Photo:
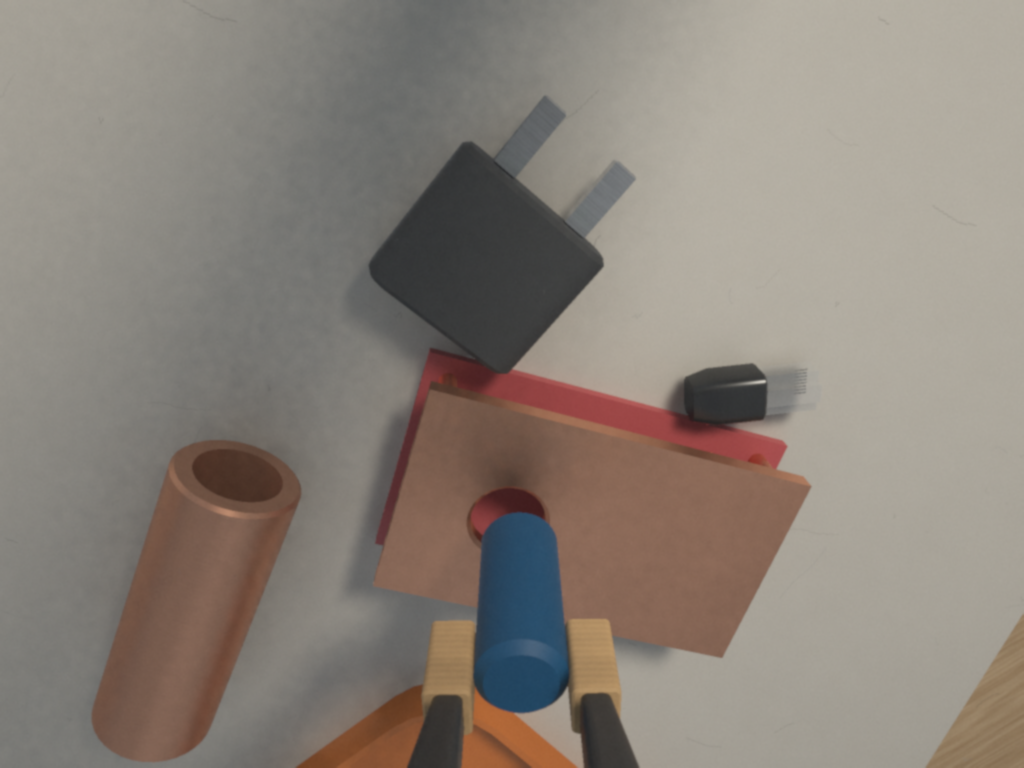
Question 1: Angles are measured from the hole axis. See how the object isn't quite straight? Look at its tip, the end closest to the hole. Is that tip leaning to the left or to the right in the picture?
Right
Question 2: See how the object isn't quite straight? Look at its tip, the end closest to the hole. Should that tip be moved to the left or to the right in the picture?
Left
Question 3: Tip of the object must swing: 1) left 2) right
1
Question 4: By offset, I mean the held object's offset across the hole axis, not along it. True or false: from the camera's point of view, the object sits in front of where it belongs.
True
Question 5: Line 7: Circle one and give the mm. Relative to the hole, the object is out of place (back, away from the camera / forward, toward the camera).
Forward, toward the camera, 1.3 mm
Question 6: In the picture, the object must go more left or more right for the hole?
More left
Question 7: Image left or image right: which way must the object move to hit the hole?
Image left
